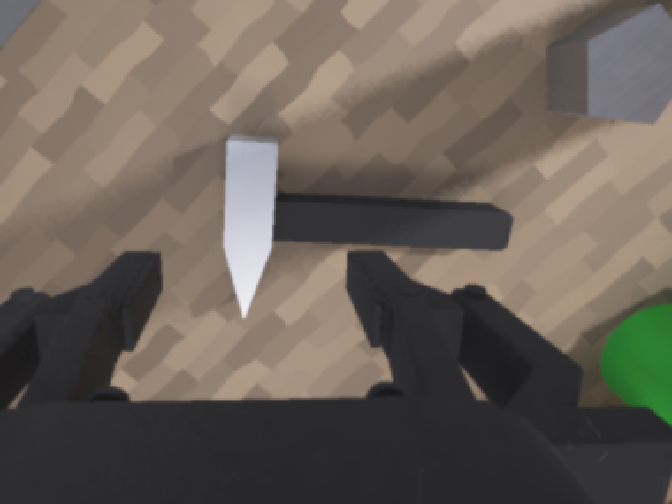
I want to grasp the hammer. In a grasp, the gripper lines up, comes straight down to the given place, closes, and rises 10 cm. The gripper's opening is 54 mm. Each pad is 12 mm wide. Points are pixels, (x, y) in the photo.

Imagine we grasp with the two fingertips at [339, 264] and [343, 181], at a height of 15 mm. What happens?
It swings in the fingers, since they grip too far from its center of mass.
